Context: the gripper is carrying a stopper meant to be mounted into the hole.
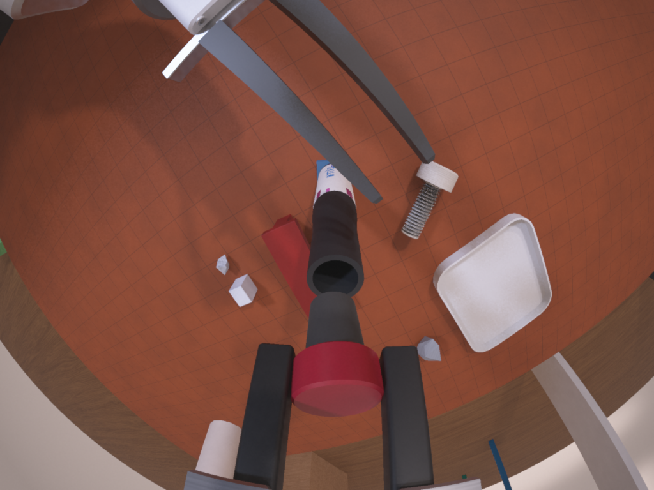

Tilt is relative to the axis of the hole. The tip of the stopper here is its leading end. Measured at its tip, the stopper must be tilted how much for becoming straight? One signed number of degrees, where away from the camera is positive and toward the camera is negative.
+6°

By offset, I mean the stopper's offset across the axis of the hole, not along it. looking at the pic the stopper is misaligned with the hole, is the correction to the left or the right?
to the right

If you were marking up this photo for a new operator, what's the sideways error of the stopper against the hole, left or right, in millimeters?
Left, 1.2 mm

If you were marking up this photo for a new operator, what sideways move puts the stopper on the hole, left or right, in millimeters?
Right, 1.2 mm

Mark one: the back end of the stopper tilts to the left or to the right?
right
